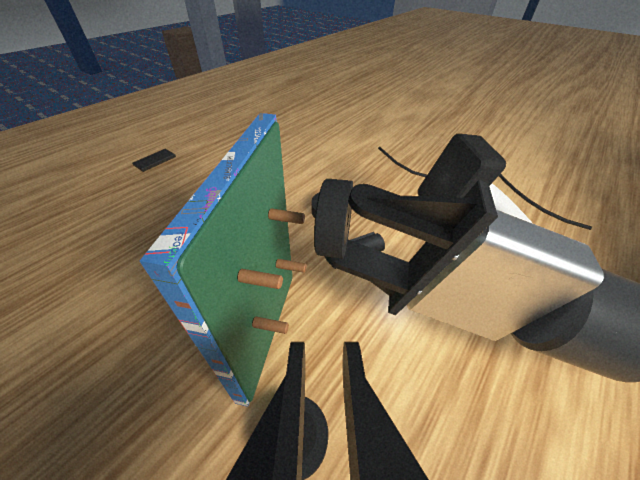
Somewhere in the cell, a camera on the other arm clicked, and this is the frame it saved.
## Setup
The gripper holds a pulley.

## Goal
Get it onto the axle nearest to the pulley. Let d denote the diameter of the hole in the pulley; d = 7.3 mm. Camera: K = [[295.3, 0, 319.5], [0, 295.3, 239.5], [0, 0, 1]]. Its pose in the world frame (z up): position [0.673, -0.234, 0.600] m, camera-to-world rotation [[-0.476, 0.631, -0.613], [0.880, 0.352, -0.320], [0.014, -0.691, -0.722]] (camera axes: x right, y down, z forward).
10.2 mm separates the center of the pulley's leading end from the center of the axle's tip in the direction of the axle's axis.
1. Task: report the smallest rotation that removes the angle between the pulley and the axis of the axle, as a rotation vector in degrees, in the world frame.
[-2, -1, 0]

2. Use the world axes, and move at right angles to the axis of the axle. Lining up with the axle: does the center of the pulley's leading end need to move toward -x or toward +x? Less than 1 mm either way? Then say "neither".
neither

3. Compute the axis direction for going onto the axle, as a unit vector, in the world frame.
[0.29, -0.96, 0.00]

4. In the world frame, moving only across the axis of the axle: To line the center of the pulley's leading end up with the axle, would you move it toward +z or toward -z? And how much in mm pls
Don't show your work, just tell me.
3.5 mm -z

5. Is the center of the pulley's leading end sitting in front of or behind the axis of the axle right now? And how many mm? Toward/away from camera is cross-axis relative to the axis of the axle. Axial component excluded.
Can't tell exactly from this view: somewhere between 12.0 mm in front and 1.0 mm behind. A closer look or another angle would help.

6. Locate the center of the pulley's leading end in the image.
(321, 217)

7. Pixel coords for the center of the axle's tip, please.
(303, 218)

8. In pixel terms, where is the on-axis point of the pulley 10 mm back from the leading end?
(340, 219)

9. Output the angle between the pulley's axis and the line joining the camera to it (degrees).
81

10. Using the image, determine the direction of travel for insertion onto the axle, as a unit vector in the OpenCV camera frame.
[-0.98, -0.15, 0.13]

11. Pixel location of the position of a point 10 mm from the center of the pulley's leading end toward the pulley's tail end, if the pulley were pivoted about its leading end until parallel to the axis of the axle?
(339, 219)

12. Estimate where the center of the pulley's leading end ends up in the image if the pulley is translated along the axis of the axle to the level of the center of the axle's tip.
(303, 214)
